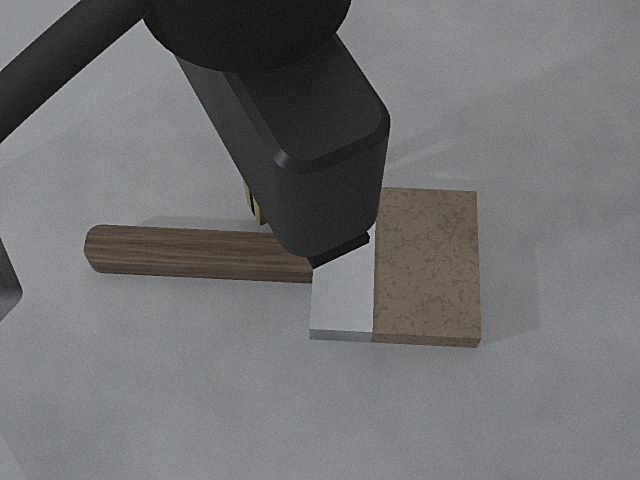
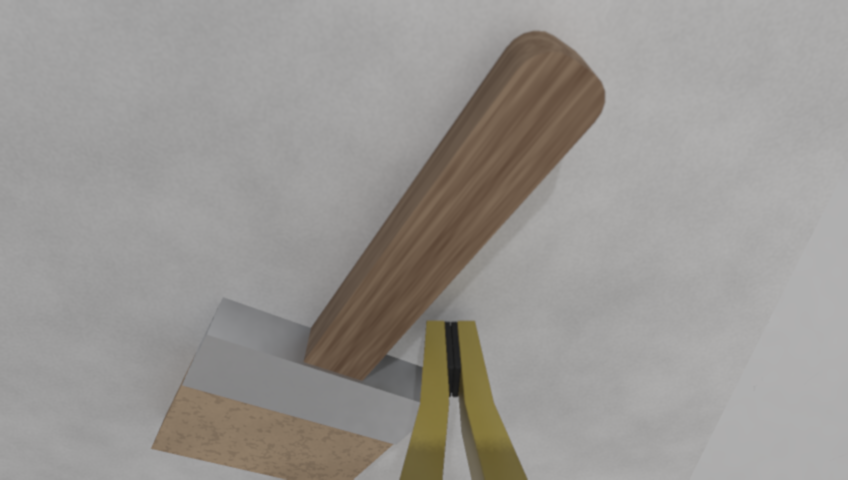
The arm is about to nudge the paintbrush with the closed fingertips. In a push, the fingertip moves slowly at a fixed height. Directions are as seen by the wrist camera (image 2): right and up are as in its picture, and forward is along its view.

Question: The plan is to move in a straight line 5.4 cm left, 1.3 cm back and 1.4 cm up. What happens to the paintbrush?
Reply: It slides, and turns counterclockwise by about 35° (seen from above).
